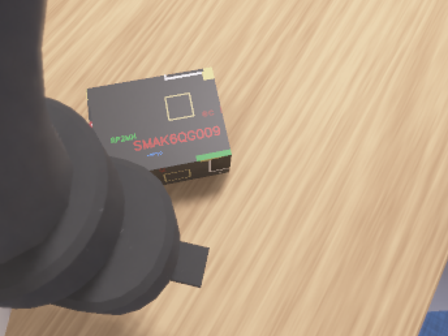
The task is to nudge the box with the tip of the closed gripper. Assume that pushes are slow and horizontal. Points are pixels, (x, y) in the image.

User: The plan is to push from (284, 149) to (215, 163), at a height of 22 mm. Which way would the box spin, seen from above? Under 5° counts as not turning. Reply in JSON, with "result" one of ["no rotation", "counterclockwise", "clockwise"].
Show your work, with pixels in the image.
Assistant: In the image, it goes mostly left.
The center of mass is at (159, 131).
The push's line passes below the center of mass.
Pushing left, below the center of mass, turns it clockwise.
Answer: {"result": "clockwise"}
